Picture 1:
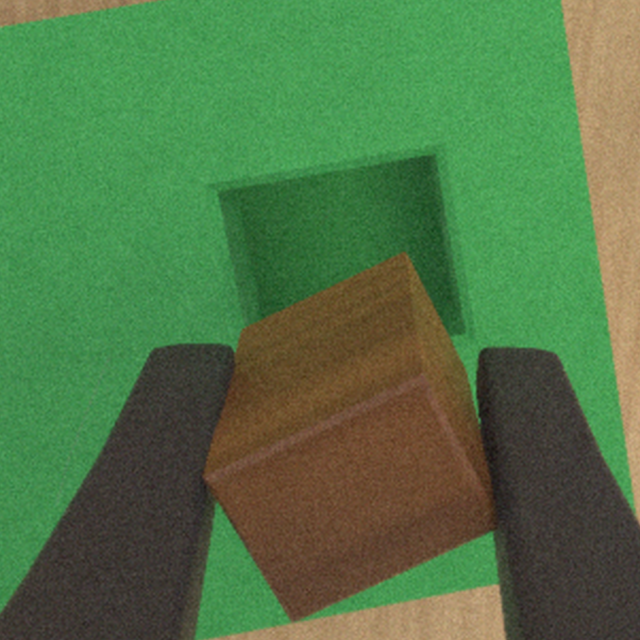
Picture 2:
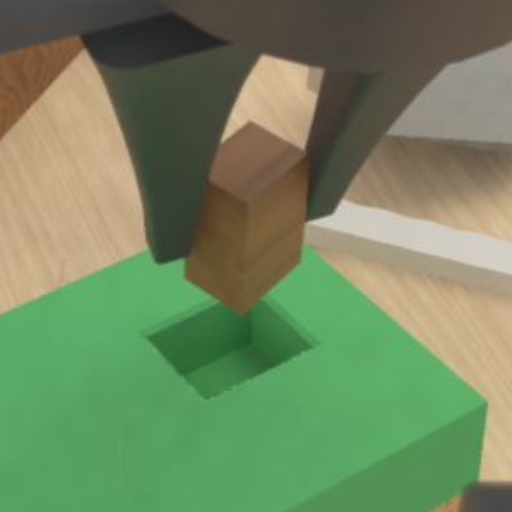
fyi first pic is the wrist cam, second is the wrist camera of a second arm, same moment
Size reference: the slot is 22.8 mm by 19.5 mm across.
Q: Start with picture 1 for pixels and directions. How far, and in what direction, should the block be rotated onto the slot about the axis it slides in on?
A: 16 degrees clockwise
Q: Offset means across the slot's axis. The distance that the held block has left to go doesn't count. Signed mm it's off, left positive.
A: -1.3 mm
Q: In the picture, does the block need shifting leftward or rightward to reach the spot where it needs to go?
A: It needs shifting leftward.
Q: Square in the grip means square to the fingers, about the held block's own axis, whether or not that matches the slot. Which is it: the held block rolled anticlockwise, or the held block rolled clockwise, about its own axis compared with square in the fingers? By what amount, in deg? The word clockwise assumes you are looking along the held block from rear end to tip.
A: 28 degrees anticlockwise
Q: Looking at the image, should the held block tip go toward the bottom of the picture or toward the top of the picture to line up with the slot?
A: Up
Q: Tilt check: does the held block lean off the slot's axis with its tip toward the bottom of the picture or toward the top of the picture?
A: Up
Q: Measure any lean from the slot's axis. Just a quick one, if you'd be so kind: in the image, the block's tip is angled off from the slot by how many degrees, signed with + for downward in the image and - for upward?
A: -7°
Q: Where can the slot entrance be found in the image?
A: (343, 265)
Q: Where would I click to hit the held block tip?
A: (355, 348)
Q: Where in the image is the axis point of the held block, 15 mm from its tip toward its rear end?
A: (355, 429)
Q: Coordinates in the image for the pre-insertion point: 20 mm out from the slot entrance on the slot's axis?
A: (339, 313)
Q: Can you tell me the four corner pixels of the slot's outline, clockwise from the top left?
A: (216, 192), (436, 154), (466, 336), (252, 374)
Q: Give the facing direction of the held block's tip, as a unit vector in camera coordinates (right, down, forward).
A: [-0.07, -0.27, 0.96]
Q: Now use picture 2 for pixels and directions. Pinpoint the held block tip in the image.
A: (242, 272)
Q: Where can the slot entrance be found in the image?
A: (228, 338)
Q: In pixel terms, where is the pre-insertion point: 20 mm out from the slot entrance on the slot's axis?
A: (225, 251)
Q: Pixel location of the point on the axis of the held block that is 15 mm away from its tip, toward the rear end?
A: (246, 208)
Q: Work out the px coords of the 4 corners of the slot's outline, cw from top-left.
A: (145, 333), (250, 284), (314, 343), (205, 397)
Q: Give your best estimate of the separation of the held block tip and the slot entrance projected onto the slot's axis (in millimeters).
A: 17.7
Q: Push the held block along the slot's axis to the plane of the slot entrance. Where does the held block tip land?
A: (244, 349)
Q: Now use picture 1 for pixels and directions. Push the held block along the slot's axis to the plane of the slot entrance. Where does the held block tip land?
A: (356, 300)
